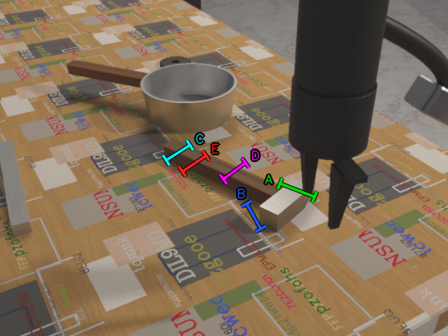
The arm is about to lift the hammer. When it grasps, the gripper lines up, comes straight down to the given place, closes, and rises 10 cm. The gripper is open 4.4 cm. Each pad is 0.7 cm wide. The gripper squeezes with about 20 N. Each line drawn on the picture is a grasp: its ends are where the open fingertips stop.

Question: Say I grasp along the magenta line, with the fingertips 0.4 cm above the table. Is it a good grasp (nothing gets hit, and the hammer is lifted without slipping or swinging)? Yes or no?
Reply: No
